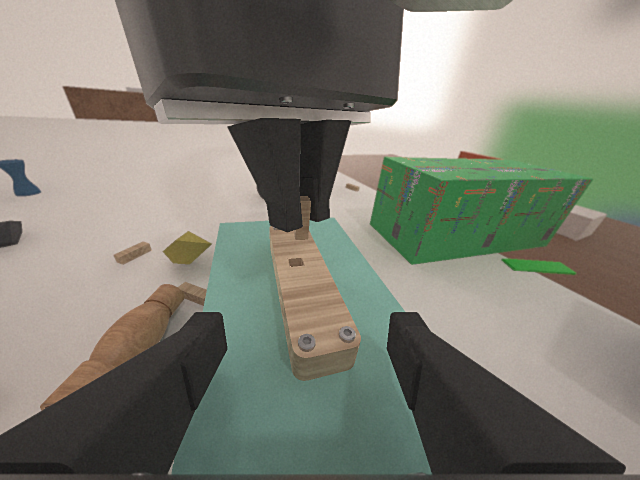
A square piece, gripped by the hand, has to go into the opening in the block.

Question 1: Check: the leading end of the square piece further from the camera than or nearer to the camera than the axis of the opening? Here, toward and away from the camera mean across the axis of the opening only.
further
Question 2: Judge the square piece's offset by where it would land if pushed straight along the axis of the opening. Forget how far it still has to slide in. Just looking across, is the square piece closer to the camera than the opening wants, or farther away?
farther away
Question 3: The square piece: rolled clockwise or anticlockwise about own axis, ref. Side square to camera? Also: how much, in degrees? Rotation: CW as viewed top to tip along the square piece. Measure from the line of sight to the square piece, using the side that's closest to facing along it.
Can't tell exactly from this view: probably between 0 degrees and 31 degrees anticlockwise. A closer look or another angle would help.
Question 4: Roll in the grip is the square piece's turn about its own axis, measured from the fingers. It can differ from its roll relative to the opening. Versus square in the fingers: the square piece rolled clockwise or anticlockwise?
clockwise
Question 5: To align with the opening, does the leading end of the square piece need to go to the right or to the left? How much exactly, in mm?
2.2 mm left
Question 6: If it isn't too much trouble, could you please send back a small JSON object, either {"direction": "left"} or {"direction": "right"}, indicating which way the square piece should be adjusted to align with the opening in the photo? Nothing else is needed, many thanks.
{"direction": "left"}
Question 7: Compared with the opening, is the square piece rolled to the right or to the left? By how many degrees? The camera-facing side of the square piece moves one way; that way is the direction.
Hard to tell from this view: somewhere between 9 degrees left and 22 degrees right. A closer look or another angle would help.
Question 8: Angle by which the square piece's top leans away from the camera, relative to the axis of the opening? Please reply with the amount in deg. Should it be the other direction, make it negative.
-3
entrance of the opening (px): [296, 261]
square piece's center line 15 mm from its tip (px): [302, 214]
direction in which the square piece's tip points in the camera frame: [-0.09, 0.83, 0.56]
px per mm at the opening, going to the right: 1.8
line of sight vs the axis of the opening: 54 degrees
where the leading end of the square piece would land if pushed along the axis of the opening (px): [300, 251]
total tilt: 3 degrees
